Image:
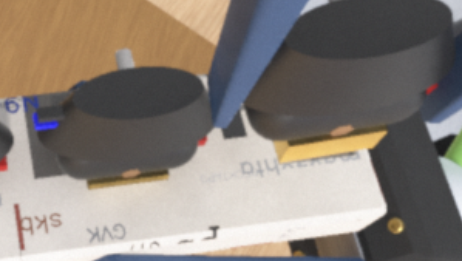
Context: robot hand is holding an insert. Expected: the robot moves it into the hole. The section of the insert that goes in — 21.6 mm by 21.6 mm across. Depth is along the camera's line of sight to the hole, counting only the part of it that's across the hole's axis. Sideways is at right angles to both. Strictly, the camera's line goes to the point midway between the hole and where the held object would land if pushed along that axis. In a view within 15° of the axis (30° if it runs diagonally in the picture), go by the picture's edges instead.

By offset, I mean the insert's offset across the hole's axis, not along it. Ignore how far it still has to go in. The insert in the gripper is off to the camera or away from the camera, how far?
To the camera, 13.9 mm.
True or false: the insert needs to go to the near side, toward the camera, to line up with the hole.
False
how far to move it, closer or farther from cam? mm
farther, 13.9 mm
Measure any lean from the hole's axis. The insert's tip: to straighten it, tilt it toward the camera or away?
Toward, by 5°.
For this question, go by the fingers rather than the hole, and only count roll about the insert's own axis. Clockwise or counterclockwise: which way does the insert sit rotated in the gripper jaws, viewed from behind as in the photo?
Counterclockwise
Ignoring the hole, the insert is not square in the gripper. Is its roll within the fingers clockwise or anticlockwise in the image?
Anticlockwise
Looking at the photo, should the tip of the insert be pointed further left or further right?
It should be pointed further left.
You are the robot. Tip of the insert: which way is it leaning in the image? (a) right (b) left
a
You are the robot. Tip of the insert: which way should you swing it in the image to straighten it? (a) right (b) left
b
